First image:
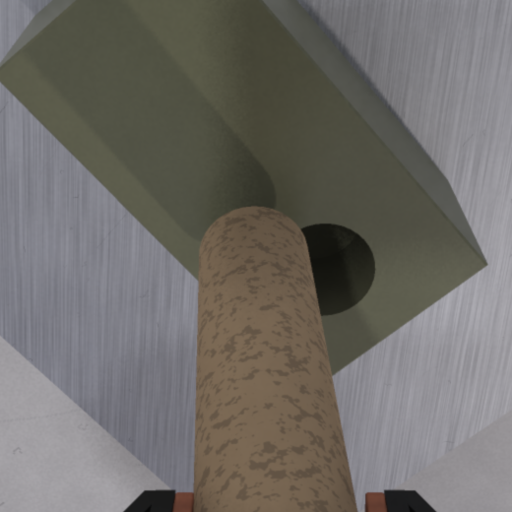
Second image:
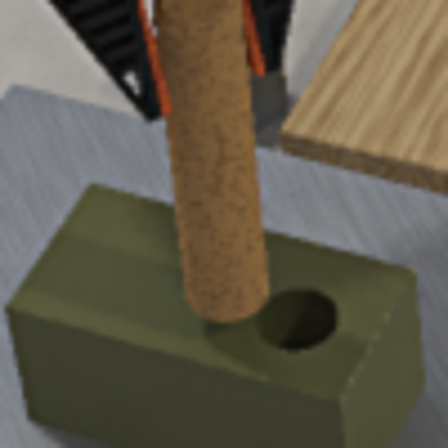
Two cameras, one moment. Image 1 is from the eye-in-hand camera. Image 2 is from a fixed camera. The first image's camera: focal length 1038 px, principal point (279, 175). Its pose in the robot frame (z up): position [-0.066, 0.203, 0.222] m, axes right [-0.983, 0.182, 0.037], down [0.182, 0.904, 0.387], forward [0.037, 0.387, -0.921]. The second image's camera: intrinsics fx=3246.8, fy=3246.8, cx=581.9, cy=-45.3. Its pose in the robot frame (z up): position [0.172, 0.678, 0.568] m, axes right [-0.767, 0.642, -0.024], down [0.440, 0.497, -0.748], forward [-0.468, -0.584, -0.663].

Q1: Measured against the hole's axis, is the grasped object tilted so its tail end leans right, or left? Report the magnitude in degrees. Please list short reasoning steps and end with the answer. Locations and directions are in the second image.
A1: Tip at (228, 297)
50 mm back along its center line: (209, 121)
If it were straight, that would be at (203, 124)
The difference has a component of 5.8 px right
At about 5.16 px/mm, that's 5.8 / 5.16 = 1.1 mm
Its tail end leans asin(1.1 / 50) = 1° that way, so its tip points left
Final answer: 1° right
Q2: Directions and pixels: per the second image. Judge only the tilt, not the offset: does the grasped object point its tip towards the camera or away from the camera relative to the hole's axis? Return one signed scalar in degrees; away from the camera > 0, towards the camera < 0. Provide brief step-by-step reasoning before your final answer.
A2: If it were straight, the grasped object would be seen about 43° from end-on
It's seen about 44° from end-on
Its tail end leans 44 - 43 = 1° away from the camera, so its tip points towards the camera
Final answer: -1
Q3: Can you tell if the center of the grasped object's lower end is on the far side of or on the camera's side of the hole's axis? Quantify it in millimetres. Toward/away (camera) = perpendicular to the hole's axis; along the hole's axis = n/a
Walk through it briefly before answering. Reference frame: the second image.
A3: The second image: tip at (228, 297), hole at (297, 319)
The first image: tip at (253, 250), hole at (323, 270)
Let g be the gap along the axis, d the offset away from the second image's camera, and s the offset to the right in the second image
s ≈ -13.4 mm
In the second image it looks 6.2 mm out along the axis: 0.68 g + 0.74 d + 0.01 s = 6.2
In the first image it looks -4.9 mm out along the axis: 0.48 g - 0.77 d + 0.42 s = -4.9
Solving: g = 6.2 mm, d = 2.9 mm
Final answer: 2.9 mm to the far side
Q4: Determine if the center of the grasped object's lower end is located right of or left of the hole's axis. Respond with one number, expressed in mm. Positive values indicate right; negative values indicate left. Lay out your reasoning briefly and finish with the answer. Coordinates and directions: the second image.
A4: Tip at (228, 297), hole at (297, 319)
Gap along the axis ≈ 6.3 mm
Pushed straight in, it lands at (231, 318)
Its miss has a component of 65.4 px left
Scale that way ≈ 4.87 px/mm
Offset = 65.4 / 4.87 = 13.4 mm
Final answer: -13.4
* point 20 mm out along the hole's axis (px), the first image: (333, 334)
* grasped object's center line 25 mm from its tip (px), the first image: (260, 333)
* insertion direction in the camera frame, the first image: [-0.04, -0.39, 0.92]
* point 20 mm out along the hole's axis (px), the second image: (289, 252)
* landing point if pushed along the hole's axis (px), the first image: (252, 232)
